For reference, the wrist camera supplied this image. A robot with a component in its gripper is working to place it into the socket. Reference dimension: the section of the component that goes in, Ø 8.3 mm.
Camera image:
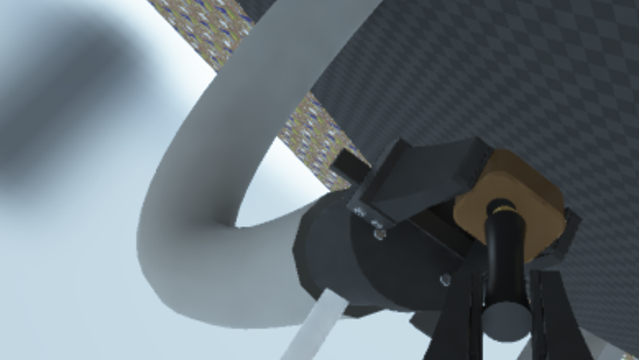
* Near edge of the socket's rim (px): (501, 197)
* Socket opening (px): (501, 210)

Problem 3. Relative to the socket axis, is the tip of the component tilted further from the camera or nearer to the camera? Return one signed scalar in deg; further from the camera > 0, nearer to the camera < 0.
+1

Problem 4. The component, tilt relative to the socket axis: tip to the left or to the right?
Left
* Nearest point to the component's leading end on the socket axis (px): (500, 214)
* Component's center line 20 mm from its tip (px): (505, 255)
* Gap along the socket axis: 2.2 mm
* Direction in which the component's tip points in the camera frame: [0.04, -0.46, 0.89]
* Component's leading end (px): (504, 217)
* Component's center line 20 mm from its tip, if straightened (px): (502, 256)
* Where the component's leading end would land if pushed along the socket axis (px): (505, 213)
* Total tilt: 3 degrees
